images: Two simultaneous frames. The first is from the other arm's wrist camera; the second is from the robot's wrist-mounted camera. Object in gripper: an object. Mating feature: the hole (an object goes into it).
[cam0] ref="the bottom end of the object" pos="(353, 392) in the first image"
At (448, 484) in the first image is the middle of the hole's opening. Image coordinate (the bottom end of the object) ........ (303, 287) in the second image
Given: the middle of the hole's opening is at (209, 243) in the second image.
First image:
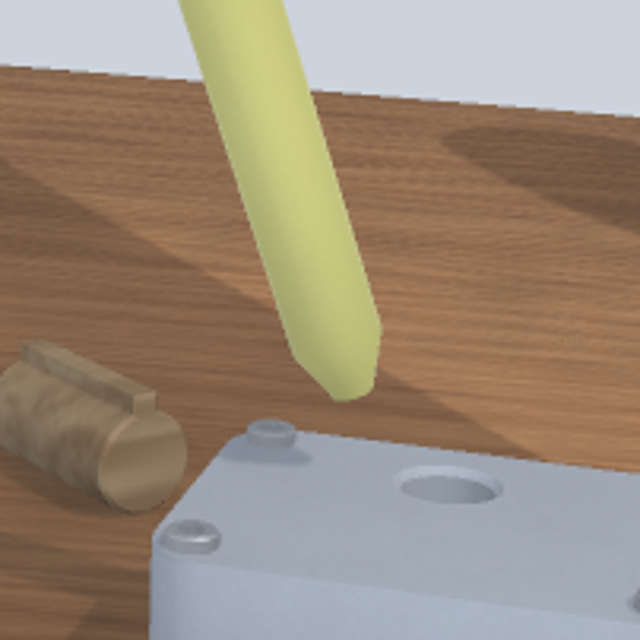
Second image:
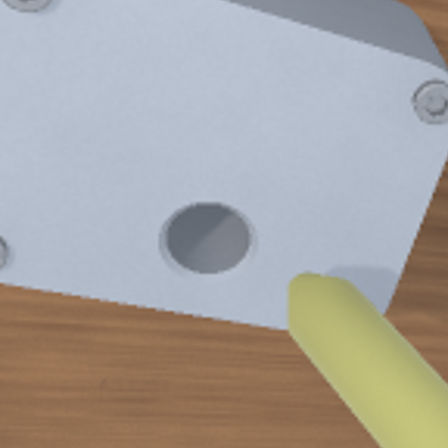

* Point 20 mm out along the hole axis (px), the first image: (461, 339)
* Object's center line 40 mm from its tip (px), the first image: (259, 94)
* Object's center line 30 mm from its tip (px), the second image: (402, 401)
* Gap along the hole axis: 11.8 mm
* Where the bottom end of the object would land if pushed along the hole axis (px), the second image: (295, 247)
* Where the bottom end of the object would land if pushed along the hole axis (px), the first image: (347, 477)
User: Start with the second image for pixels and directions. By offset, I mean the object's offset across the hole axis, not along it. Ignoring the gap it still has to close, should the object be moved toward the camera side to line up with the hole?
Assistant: Yes
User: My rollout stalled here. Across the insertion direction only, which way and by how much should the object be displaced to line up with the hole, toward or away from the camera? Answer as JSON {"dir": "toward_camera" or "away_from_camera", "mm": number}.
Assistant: {"dir": "toward_camera", "mm": 2.3}
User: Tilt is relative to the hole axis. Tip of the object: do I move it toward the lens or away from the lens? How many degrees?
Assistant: Away from the lens, 3°
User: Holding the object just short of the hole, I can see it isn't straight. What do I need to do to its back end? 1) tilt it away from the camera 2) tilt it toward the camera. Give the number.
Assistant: 2
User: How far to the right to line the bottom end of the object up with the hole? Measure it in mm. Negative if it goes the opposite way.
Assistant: -13.3
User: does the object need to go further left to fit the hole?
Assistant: yes
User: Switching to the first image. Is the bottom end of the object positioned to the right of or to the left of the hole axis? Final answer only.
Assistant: Left
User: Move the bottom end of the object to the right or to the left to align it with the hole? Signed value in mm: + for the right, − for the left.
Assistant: 13.5
